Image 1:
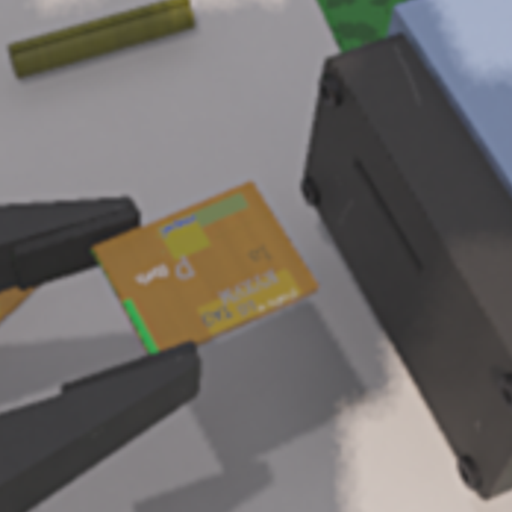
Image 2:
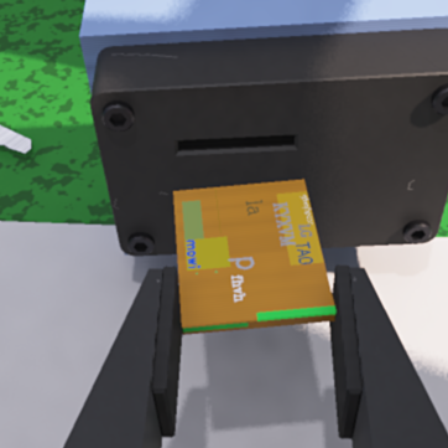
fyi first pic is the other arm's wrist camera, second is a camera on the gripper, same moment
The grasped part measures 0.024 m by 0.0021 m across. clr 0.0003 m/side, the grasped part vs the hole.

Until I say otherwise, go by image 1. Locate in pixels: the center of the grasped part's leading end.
(284, 234)
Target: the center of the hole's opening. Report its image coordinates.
(386, 214)
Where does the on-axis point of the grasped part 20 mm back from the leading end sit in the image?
(184, 278)
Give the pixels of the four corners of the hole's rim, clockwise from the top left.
(356, 158), (420, 265), (418, 272), (354, 166)
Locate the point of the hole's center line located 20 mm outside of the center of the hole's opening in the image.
(289, 251)
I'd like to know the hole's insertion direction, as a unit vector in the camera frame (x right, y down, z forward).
[0.92, -0.31, 0.24]
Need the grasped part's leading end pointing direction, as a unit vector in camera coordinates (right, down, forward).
[0.89, -0.35, 0.29]
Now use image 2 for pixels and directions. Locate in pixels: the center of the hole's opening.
(236, 145)
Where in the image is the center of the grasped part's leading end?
(238, 189)
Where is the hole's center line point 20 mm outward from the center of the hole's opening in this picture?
(239, 211)
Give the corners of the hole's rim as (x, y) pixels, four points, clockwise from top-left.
(177, 142), (295, 136), (294, 147), (178, 153)
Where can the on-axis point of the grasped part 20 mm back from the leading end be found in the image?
(250, 268)
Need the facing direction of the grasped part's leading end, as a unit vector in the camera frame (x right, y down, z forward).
[-0.07, -0.76, 0.65]
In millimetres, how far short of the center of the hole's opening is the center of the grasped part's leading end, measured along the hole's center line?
21.7 mm
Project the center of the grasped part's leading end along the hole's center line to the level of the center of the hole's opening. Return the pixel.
(235, 116)
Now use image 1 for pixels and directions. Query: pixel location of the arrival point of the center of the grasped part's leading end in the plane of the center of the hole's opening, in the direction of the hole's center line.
(392, 194)
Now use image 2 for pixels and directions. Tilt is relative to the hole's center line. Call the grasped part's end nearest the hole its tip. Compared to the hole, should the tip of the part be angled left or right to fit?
Right.
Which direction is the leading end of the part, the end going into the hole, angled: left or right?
left
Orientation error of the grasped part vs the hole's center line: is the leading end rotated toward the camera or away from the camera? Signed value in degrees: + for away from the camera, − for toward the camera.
1
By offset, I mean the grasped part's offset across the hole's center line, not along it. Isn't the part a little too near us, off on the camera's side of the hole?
Yes
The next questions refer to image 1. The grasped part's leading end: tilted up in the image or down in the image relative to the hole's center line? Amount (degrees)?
Up, 3°
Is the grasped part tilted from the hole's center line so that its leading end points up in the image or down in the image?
Up
